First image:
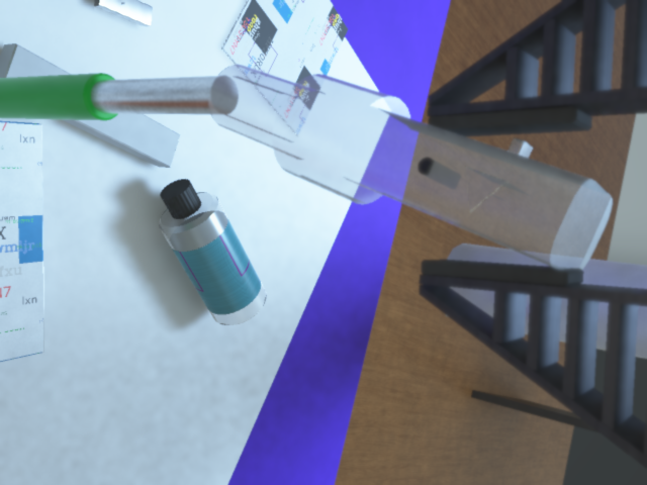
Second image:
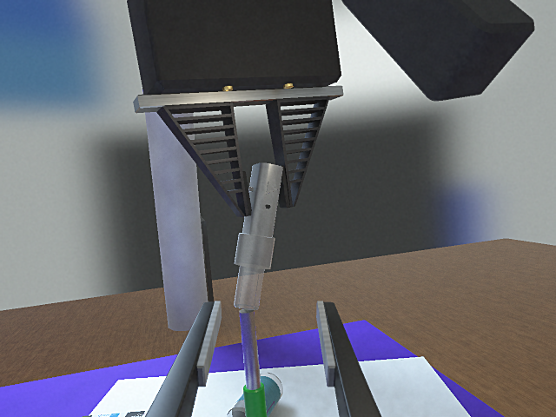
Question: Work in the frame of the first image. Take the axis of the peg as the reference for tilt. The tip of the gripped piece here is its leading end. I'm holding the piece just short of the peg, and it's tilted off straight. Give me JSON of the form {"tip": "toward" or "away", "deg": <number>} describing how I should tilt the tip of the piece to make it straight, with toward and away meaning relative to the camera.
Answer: {"tip": "toward", "deg": 3}
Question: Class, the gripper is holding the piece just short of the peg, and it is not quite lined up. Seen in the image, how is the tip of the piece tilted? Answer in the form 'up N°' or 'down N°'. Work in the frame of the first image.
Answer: up 15°
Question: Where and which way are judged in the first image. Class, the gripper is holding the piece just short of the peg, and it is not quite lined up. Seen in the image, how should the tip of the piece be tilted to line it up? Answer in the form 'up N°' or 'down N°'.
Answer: down 15°
